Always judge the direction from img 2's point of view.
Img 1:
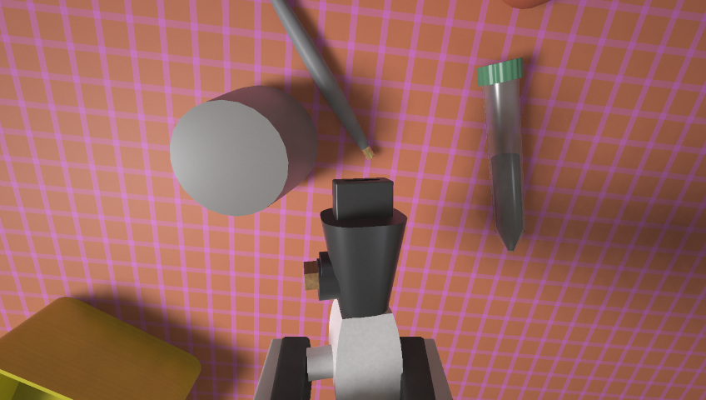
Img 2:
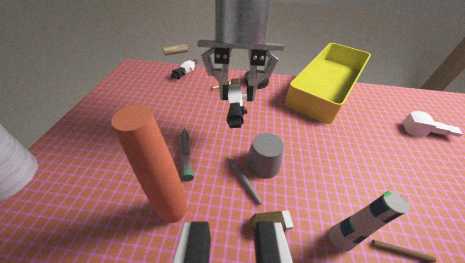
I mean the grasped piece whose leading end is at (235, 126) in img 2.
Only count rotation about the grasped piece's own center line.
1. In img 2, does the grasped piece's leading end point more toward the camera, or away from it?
Toward

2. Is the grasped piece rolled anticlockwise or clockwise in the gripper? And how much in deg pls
Anticlockwise, 11°

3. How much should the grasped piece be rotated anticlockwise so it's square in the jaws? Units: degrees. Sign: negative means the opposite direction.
-11
